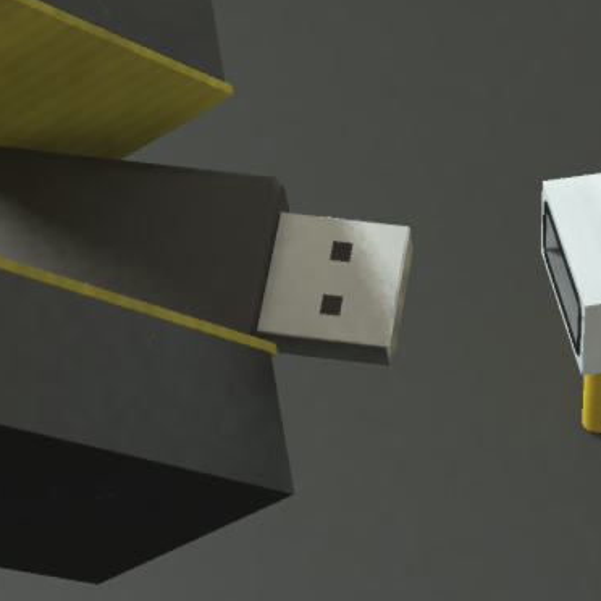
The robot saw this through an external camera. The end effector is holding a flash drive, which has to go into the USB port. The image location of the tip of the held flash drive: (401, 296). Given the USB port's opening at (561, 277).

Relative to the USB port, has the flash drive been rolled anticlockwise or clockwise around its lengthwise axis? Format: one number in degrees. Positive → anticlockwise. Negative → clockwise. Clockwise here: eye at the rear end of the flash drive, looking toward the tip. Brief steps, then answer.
Across its tip, its midline runs from (391, 357) to (412, 236)
Matched to the USB port, that would run from (390, 343) to (412, 250)
So it's rolled about 21° clockwise
Final answer: -21
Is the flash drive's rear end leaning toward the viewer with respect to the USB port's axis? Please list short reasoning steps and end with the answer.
If it were straight, the flash drive would be seen about 84° from end-on
It's seen about 97° from end-on
Its rear end leans 97 - 84 = 13° away from the viewer, so its tip points toward the viewer
Final answer: no
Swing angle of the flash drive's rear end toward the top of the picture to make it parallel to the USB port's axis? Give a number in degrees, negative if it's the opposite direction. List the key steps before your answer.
Tip at (401, 296)
30 mm back along its center line: (72, 258)
If it were straight, that would be at (61, 345)
The difference has a component of 86.4 px toward the top of the picture
At about 11.29 px/mm, that's 86.4 / 11.29 = 7.7 mm
Its rear end leans asin(7.7 / 30) = 15° that way, so its tip points toward the bottom of the picture
Final answer: -15
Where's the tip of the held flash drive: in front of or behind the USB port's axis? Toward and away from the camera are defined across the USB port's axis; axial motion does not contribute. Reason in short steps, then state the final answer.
Tip at (401, 296), USB port at (561, 277)
Gap along the axis ≈ 13.9 mm
Pushed straight in, it lands at (553, 274)
Its miss has a component of 8.2 px away from the viewer
Scale that way ≈ 1.98 px/mm
Offset = 8.2 / 1.98 = 4.1 mm
Final answer: behind
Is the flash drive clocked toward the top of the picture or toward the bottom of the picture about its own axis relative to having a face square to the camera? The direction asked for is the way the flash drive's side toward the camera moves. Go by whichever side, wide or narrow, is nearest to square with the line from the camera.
up
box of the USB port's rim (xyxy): [545, 211, 578, 345]
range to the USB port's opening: 20.3 cm
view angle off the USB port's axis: 80 degrees
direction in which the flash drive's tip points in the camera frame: [0.99, 0.11, -0.06]
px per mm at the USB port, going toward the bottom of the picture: 11.3
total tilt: 20 degrees
